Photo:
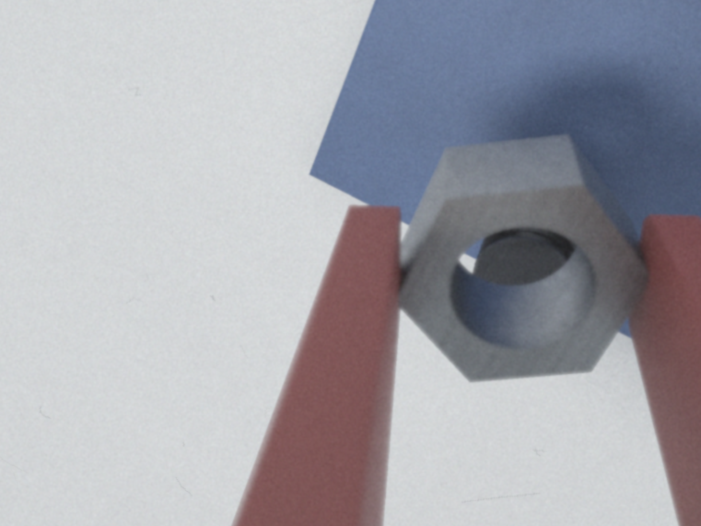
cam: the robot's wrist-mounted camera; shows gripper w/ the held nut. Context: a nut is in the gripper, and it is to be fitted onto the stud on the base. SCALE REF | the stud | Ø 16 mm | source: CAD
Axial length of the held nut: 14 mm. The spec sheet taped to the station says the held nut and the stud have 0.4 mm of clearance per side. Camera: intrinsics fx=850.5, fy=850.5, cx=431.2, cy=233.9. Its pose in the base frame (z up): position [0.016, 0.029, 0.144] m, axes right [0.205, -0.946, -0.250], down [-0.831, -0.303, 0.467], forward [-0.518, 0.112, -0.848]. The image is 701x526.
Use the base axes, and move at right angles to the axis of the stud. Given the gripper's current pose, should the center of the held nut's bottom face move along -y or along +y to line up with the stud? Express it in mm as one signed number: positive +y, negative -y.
-3.1
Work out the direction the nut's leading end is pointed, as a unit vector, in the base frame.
[-0.02, 0.23, -0.97]
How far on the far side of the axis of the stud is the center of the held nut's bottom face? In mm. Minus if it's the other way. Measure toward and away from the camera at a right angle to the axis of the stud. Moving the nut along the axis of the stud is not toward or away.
-14.2
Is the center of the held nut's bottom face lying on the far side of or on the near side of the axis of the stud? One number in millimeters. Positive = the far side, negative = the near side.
-14.2
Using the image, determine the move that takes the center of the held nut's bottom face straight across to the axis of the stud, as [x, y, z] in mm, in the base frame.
[-14.2, -3.1, 0.0]
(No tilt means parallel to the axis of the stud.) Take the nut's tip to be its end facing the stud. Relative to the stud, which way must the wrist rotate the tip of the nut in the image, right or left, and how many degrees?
Right, 13 degrees
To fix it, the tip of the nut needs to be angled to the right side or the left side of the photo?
It needs to be angled to the right side.
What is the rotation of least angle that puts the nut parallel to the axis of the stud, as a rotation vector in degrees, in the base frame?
[-13, -1, 0]
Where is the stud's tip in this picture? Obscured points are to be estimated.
(522, 285)
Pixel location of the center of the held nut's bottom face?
(515, 231)
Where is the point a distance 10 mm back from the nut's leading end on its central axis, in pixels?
(520, 273)
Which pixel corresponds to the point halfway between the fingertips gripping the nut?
(518, 262)
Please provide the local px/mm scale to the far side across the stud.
5.7
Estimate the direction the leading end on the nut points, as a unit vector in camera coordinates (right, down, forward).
[0.02, -0.50, 0.86]
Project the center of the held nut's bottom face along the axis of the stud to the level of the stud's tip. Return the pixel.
(527, 196)
